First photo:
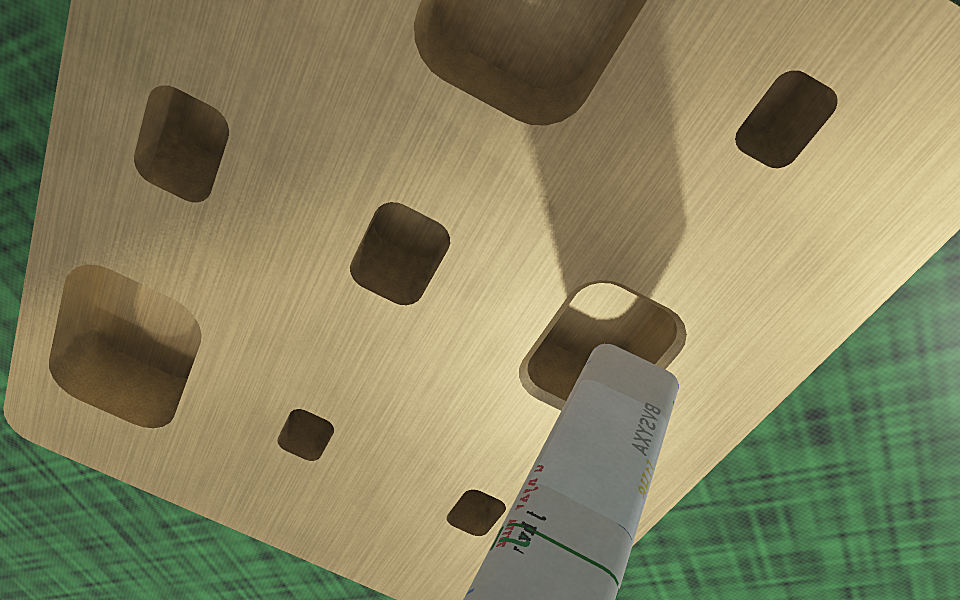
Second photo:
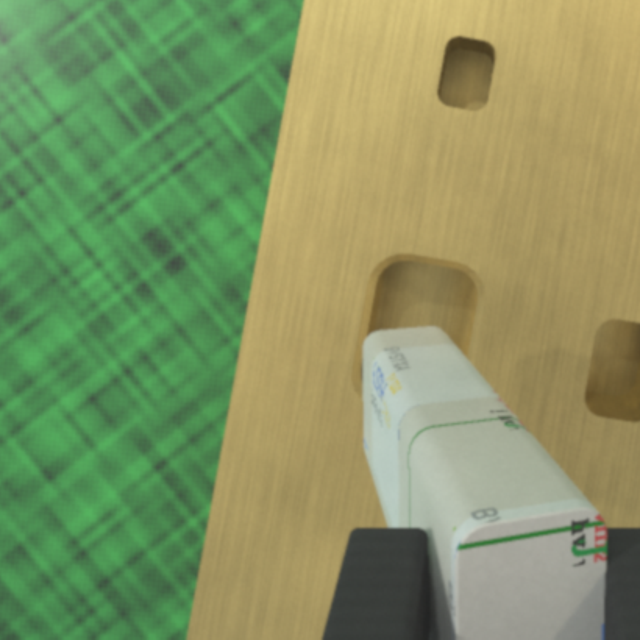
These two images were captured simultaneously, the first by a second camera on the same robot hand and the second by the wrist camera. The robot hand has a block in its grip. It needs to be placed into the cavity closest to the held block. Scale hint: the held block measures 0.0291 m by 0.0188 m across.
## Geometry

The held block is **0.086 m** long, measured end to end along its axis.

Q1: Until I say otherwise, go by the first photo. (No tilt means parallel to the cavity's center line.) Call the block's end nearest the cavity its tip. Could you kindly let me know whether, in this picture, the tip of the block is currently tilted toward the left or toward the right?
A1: The tip is tilted toward the right.
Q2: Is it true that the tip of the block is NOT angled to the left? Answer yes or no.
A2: yes
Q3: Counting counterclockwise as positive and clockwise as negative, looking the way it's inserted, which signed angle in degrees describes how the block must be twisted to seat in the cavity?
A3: -11°
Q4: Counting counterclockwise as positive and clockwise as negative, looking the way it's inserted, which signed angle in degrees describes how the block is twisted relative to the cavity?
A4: 11°
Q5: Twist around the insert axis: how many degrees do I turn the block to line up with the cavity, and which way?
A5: 11°, clockwise
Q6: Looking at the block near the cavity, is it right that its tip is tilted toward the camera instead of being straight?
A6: No
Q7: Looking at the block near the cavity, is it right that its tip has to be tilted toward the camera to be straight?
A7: Yes
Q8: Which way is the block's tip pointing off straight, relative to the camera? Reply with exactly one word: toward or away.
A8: away
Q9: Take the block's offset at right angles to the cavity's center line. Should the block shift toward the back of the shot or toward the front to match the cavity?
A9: Toward the back
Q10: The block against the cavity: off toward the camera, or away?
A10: toward the camera
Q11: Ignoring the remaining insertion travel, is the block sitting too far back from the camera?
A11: No.
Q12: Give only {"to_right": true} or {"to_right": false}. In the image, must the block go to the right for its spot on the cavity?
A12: {"to_right": false}
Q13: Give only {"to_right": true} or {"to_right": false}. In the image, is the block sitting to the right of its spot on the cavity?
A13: {"to_right": true}
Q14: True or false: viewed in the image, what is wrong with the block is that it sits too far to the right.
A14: True
